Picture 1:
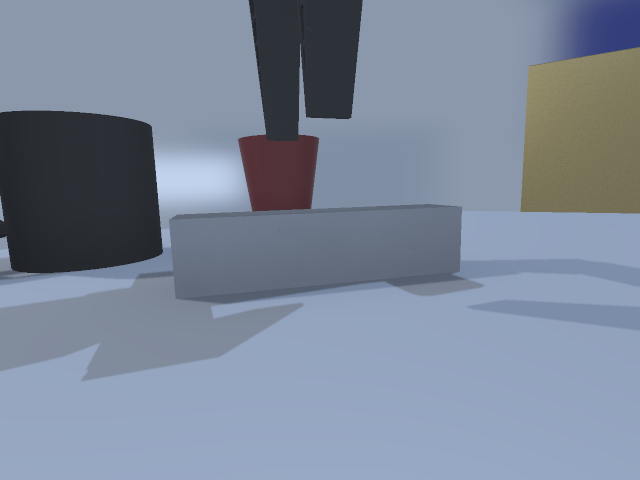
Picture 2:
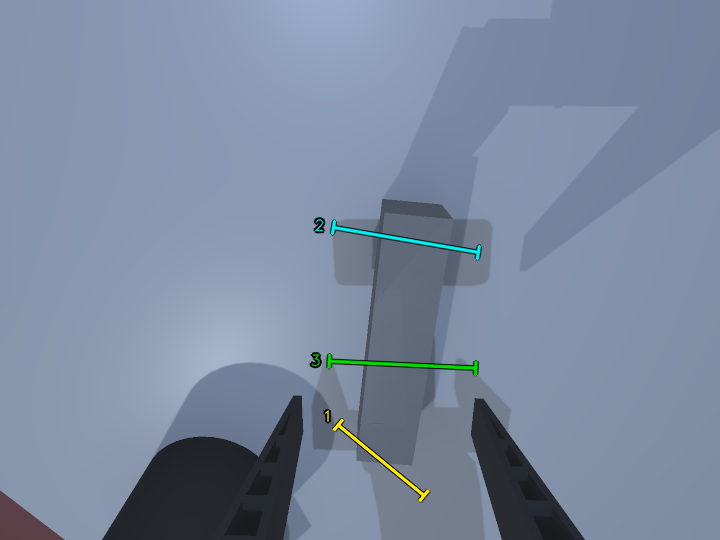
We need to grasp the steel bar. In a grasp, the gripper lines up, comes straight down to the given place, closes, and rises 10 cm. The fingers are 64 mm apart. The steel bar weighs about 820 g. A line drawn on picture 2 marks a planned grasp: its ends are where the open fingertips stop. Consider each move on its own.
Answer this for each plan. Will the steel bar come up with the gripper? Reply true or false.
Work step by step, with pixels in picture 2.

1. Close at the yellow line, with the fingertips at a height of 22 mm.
Open fingertips: [338, 425] and [424, 495]
Way in: clear.
The fingers overlap it by 9 mm from their tips.
They meet a corner or a slope.
That's too steep for friction to hold.
Answer: false

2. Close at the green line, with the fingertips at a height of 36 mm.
Open fingertips: [329, 361] and [475, 368]
Way in: clear.
Between the pads: nothing. They close 6 mm short of it.
Answer: false
